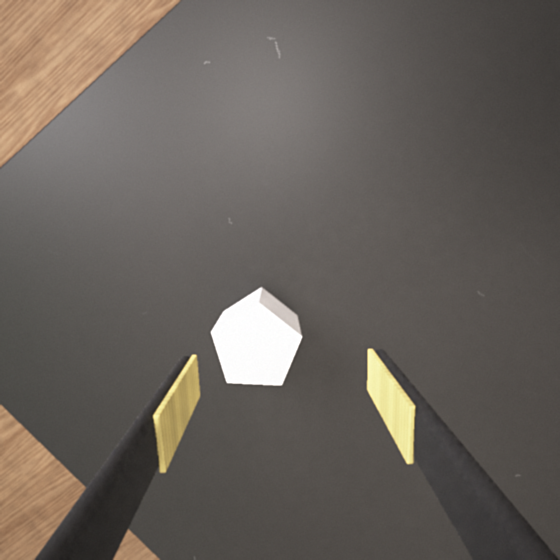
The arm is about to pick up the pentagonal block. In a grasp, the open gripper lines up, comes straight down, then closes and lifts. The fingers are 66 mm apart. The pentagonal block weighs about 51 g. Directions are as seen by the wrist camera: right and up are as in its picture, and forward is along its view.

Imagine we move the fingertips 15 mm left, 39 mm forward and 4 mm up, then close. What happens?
The fingers miss it, and close on air.
